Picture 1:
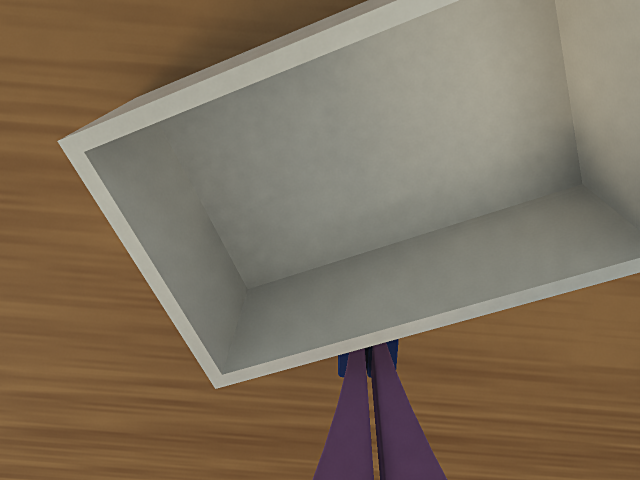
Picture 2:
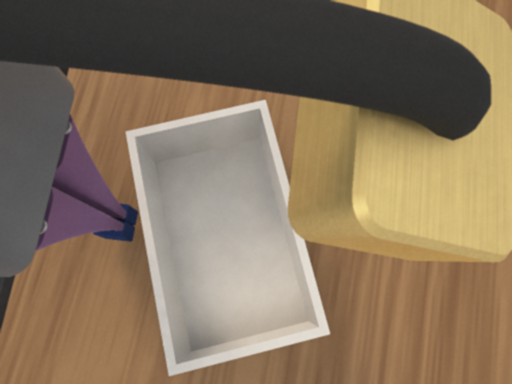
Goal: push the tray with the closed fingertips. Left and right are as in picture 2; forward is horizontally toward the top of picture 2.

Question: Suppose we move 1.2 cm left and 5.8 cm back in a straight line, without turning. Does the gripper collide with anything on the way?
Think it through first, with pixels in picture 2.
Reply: Path of the gripper's tip: (121, 224) to (90, 331)
Height above the table: 0.8 cm to 0.8 cm
Nothing is in the way.
Answer: No
